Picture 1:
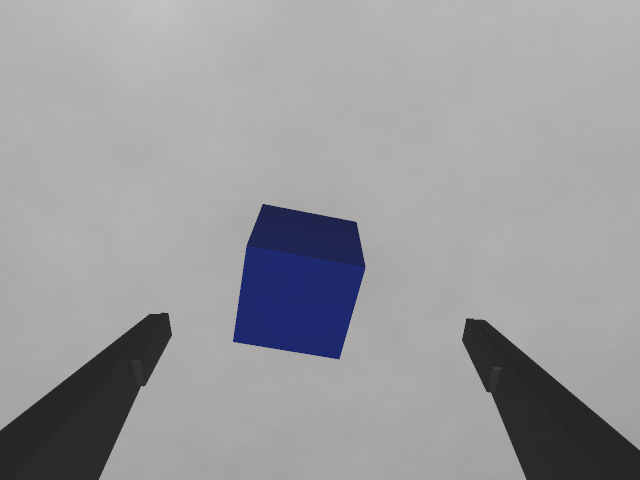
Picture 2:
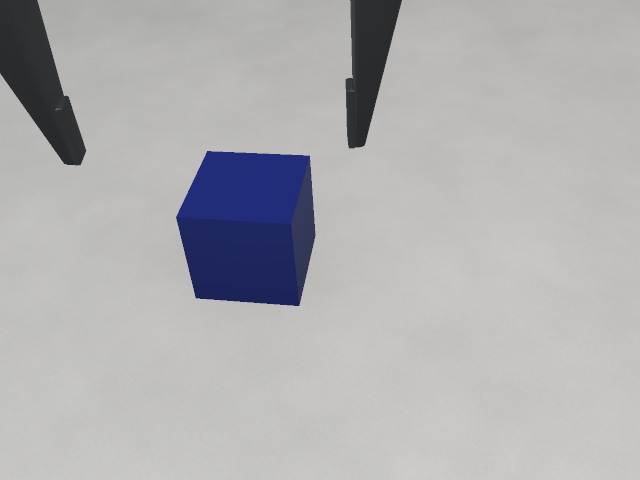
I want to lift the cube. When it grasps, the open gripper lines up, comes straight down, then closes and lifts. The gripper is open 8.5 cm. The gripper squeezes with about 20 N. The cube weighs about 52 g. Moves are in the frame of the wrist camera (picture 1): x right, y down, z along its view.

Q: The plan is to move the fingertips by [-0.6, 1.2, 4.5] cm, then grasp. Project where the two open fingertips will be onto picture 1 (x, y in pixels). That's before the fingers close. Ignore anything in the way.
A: [196, 331] and [409, 335]

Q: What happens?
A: It slips out as the fingers close.

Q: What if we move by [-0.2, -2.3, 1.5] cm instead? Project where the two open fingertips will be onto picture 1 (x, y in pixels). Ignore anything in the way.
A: [179, 245] and [440, 250]

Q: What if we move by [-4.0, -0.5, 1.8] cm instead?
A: [70, 297] and [325, 301]
